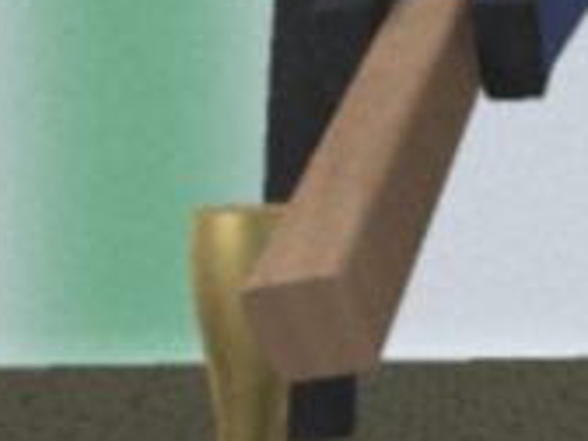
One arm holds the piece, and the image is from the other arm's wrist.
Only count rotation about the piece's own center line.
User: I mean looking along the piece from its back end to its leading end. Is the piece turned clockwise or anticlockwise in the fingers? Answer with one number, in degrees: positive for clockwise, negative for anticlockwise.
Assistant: 12
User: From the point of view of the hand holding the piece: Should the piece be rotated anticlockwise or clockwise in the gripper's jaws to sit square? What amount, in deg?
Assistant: anticlockwise, 12 degrees
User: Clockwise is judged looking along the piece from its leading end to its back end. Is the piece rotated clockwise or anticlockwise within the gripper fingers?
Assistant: anticlockwise
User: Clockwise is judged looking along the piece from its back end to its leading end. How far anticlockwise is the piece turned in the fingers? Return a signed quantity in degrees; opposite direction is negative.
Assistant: -12
